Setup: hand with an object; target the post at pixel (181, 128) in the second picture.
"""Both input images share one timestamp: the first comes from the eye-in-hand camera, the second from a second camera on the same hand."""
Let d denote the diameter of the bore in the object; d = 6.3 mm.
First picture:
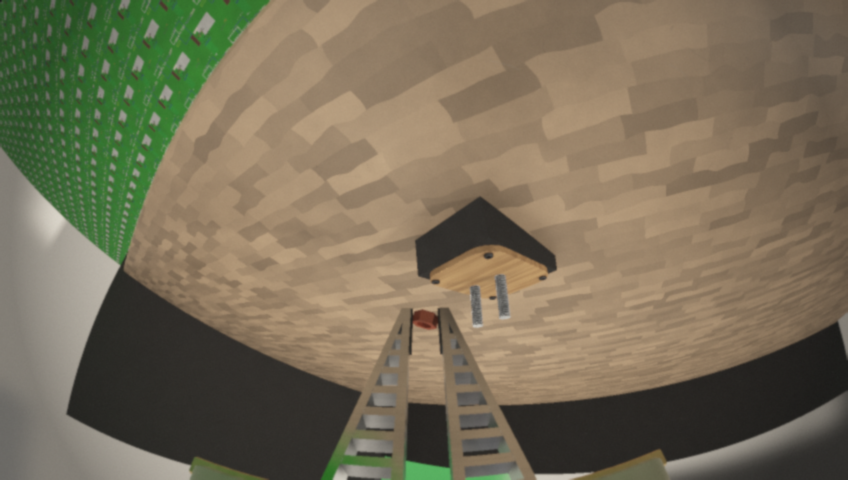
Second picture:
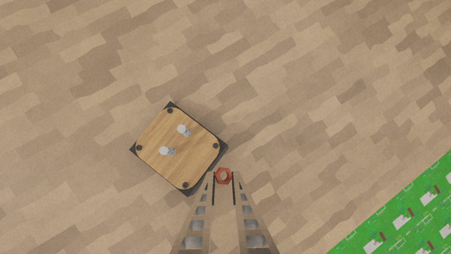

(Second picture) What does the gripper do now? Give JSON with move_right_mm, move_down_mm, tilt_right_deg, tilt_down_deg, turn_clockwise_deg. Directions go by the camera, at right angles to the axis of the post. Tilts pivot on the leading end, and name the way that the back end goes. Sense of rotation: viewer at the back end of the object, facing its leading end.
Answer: {"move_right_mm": -27.4, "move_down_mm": -30.4, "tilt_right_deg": -16, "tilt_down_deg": -4, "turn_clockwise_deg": 0}
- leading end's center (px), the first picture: (426, 314)
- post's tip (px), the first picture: (477, 326)
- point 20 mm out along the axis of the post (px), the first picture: (480, 363)
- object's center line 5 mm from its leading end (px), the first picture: (423, 324)
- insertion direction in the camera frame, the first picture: [-0.02, -0.87, 0.50]
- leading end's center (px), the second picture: (222, 175)
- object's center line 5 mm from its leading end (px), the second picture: (224, 176)
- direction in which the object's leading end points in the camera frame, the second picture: [-0.28, 0.09, 0.95]
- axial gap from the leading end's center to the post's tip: 1.6 mm
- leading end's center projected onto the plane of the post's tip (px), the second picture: (222, 175)
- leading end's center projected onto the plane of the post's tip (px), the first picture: (426, 310)
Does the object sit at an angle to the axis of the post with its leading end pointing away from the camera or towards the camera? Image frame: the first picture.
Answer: away
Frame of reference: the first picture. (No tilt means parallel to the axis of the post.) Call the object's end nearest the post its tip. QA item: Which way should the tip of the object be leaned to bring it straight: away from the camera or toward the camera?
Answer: The tip should be leaned 6° toward the camera.
